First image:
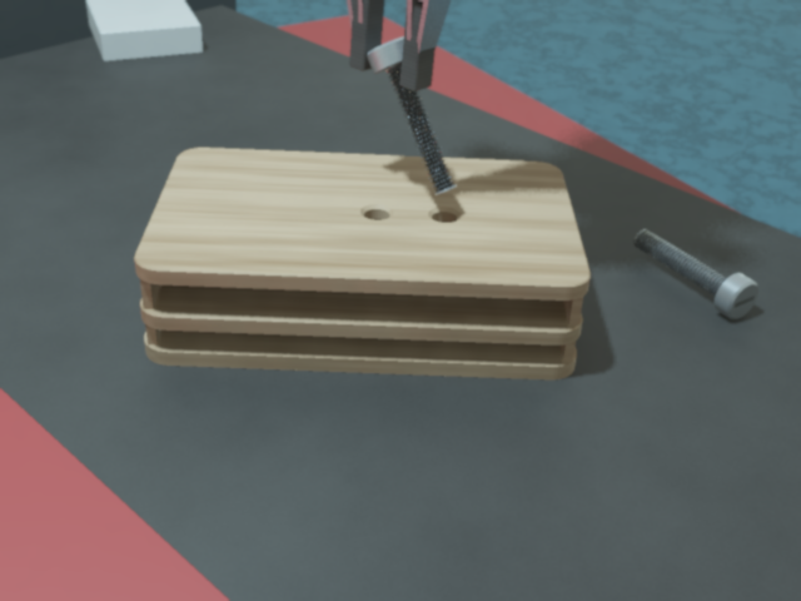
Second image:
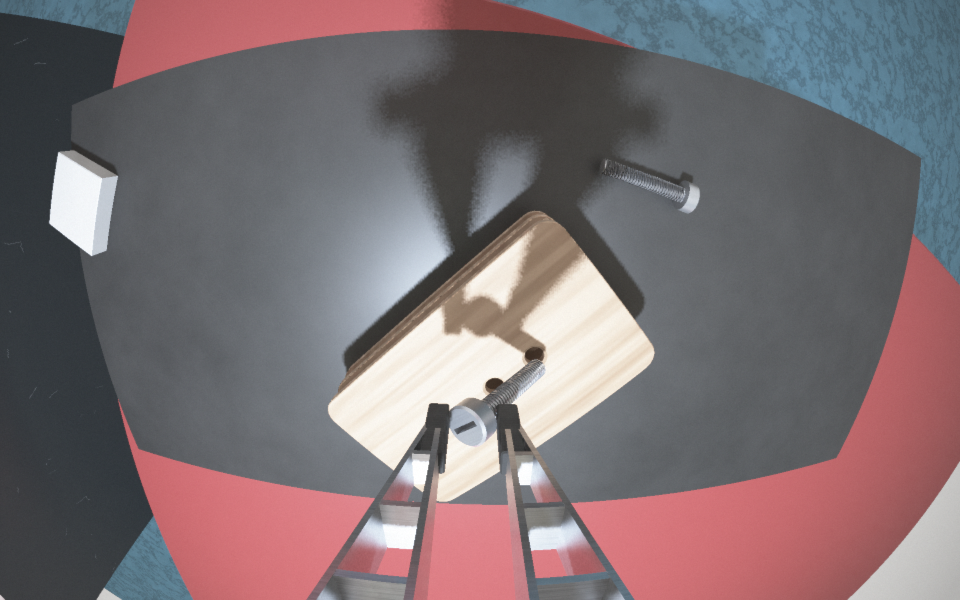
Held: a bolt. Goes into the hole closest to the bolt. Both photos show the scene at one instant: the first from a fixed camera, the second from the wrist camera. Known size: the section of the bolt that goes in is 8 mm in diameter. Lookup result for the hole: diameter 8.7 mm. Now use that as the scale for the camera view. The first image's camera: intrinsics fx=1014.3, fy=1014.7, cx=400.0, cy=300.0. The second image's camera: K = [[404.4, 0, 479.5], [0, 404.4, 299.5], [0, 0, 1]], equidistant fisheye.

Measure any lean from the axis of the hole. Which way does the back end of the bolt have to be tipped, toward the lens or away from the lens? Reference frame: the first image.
Toward the lens
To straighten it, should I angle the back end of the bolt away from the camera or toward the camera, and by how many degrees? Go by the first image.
Toward the camera, 24 degrees
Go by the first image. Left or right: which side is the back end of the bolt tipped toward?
Left
